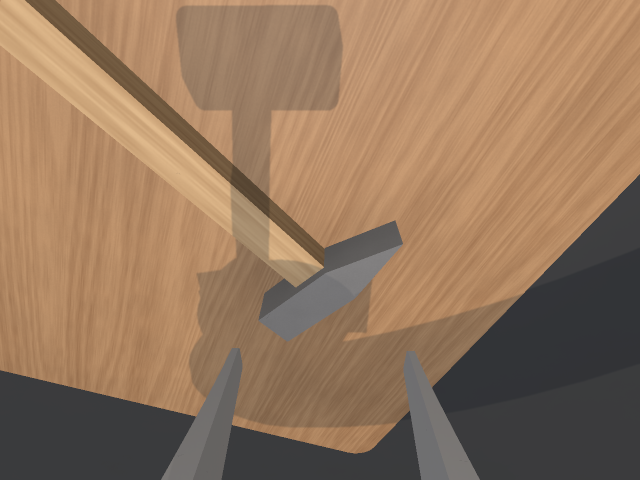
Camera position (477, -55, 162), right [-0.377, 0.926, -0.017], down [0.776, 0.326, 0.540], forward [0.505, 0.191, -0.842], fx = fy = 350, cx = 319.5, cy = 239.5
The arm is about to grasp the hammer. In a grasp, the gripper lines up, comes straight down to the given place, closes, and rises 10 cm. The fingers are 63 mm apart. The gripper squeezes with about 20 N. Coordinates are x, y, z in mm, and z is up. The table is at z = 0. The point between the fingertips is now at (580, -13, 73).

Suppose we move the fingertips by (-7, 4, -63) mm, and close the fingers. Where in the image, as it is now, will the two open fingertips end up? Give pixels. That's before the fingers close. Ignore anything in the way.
(276, 252) and (395, 253)

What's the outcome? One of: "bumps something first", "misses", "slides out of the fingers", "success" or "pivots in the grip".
bumps something first
